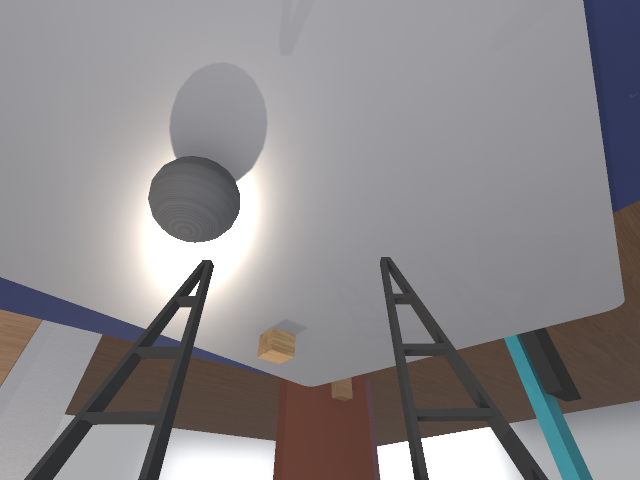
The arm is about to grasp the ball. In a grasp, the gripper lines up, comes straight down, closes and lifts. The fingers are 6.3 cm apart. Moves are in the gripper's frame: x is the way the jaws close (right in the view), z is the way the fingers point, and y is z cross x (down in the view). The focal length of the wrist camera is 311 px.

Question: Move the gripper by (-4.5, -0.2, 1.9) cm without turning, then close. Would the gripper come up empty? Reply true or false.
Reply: true

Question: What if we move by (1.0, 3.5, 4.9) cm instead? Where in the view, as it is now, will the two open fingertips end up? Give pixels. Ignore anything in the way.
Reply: (266, 229) and (377, 228)

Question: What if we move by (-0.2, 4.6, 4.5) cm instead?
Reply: (248, 249) and (356, 247)
